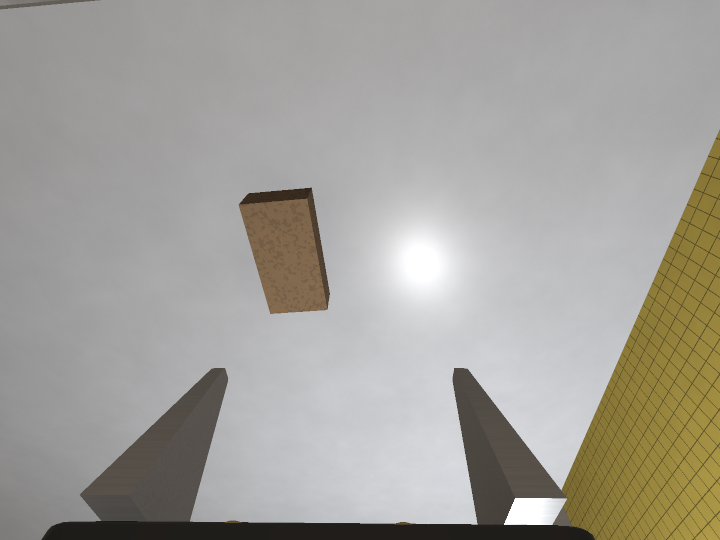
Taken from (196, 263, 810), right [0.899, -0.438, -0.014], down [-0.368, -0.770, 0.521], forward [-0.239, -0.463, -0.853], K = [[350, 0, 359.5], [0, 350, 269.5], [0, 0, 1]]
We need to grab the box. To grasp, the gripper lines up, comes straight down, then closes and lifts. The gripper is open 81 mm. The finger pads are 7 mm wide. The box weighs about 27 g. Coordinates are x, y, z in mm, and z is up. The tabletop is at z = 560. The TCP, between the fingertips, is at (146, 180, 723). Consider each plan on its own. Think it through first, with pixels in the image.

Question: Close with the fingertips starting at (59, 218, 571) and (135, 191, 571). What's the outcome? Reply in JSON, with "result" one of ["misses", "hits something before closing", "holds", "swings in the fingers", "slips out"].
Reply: Open fingertips: (223, 216) and (332, 205)
Their height above the table: 11 mm
Way in: clear.
The fingers overlap it by 12 mm from their tips.
Width at the pads: 47 mm
Once gripped, the pads press on it head-on.
Weight: about 27 g
Center of mass: (289, 254), 36 mm horizontally from the middle of where it's gripped
The pads can hold that.
Answer: {"result": "holds"}

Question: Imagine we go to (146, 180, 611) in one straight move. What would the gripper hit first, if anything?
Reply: Path of the gripper's tip: (339, 373) to (350, 236)
Height above the table: 163 mm to 51 mm
Nothing is in the way.
Answer: Nothing

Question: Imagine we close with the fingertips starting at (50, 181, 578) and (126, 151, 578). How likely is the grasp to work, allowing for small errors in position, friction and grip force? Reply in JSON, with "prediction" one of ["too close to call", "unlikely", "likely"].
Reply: Open fingertips: (241, 265) and (345, 258)
Their height above the table: 18 mm
Way in: clear.
The fingers overlap it by 6 mm from their tips.
Width at the pads: 47 mm
Once gripped, the pads press on it head-on.
Weight: about 27 g
Center of mass: (289, 254), 4 mm horizontally from the middle of where it's gripped
The pads can hold that.
Answer: {"prediction": "likely"}
